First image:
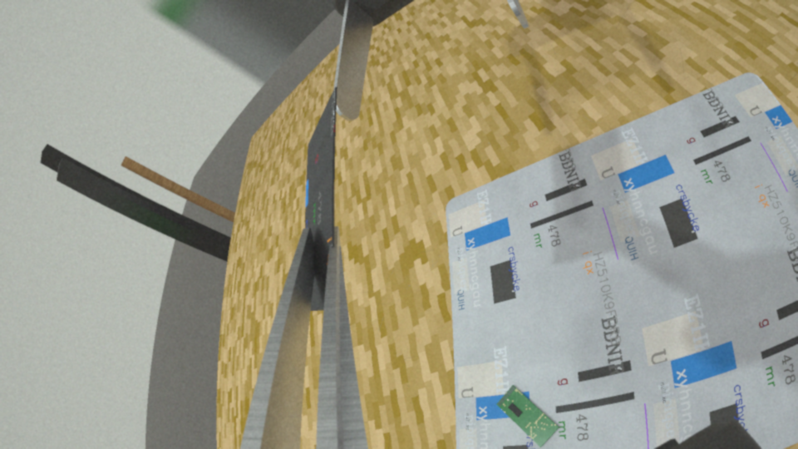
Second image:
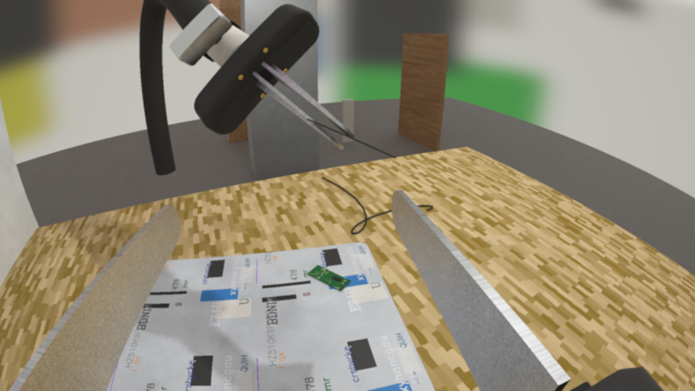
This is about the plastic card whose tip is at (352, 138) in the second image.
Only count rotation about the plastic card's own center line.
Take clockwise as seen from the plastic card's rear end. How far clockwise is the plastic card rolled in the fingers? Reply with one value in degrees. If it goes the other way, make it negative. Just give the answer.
19

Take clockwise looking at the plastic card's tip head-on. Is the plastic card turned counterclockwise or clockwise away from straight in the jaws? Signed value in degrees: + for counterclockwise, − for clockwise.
19

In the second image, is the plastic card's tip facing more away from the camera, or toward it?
toward
